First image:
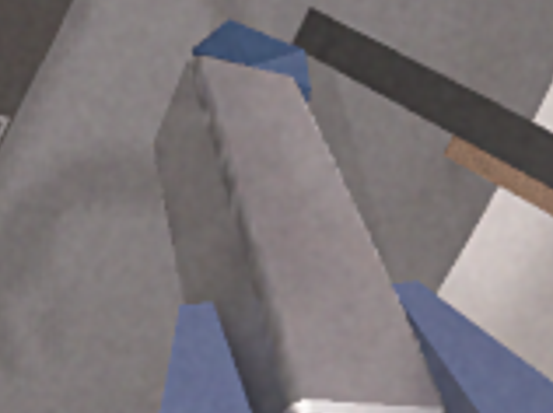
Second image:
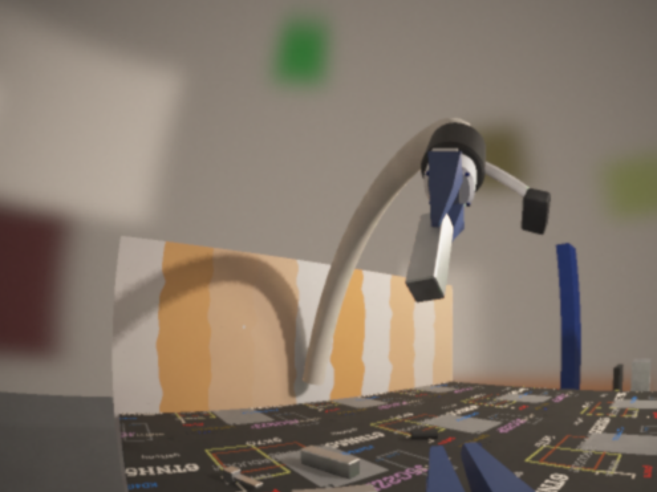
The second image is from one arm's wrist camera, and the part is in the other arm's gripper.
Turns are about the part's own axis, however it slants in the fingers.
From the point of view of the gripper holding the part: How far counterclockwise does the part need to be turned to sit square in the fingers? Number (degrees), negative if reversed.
17
